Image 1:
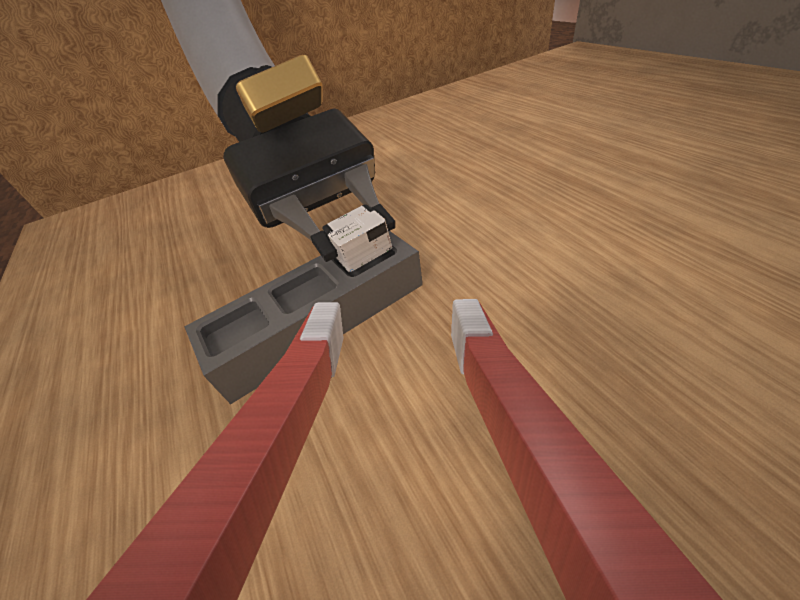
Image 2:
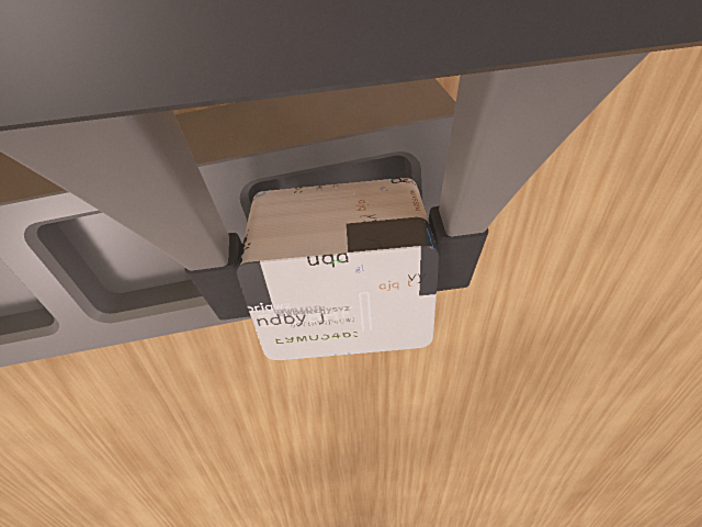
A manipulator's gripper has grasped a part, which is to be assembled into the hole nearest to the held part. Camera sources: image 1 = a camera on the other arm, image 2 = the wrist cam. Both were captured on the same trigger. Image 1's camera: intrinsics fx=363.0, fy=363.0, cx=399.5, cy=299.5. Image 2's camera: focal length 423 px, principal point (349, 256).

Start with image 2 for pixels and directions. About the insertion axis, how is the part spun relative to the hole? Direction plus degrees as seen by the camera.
CW 4°
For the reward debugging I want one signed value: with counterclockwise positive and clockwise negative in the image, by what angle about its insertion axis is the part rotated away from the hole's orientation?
-4°
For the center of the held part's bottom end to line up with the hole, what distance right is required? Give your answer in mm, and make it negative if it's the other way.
0
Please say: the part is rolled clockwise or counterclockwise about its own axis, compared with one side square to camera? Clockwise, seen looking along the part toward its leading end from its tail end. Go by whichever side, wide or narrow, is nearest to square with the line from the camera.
Counterclockwise
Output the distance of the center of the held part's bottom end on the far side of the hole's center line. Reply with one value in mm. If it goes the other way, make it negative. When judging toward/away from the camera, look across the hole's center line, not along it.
0
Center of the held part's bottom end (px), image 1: (362, 250)
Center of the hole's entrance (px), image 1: (363, 254)
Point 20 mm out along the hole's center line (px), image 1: (358, 233)
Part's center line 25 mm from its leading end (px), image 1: (353, 225)
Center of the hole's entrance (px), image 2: (339, 227)
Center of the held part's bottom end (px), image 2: (339, 236)
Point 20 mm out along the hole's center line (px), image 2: (347, 276)
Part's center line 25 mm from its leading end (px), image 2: (343, 305)
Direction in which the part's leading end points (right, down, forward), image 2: [-0.05, -0.65, 0.76]
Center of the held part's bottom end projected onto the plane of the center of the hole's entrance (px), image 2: (338, 227)
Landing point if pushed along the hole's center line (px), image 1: (363, 254)
